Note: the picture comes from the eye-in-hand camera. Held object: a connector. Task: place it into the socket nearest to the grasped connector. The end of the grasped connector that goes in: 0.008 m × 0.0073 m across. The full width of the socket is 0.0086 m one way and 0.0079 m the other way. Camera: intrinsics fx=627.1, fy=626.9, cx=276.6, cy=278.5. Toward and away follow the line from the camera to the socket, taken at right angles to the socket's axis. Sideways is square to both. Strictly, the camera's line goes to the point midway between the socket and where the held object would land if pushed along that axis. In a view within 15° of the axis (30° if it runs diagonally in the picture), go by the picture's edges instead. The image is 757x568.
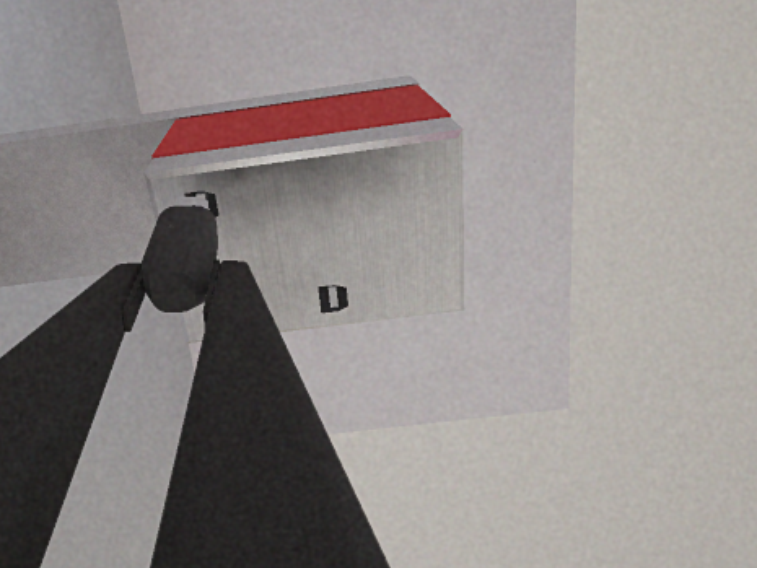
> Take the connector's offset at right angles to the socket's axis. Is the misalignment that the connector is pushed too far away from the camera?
No
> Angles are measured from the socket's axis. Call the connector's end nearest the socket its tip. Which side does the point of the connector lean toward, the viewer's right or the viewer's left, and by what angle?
The viewer's left, 1.7°
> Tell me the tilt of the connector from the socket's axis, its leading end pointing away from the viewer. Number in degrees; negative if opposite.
-1.9
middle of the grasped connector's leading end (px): (193, 212)
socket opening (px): (202, 206)
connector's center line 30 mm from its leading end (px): (178, 271)
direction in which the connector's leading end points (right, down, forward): [-0.01, -0.49, 0.87]
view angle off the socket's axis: 21.4°
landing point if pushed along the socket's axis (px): (200, 192)
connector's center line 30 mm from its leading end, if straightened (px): (175, 266)
